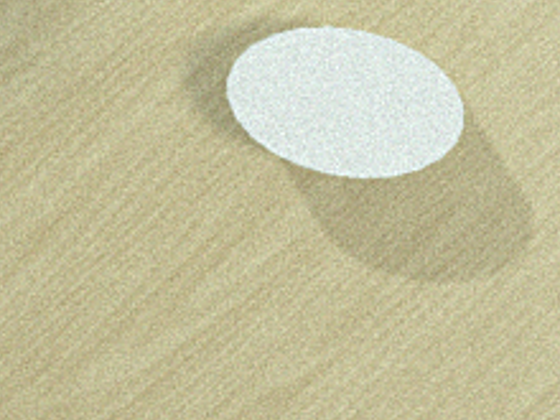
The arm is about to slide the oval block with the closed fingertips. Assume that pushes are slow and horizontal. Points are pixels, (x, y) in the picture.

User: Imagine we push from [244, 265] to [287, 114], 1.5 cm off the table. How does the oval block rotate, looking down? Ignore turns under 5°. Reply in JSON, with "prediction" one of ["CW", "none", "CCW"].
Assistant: {"prediction": "CW"}

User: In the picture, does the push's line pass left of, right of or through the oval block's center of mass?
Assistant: Left of it
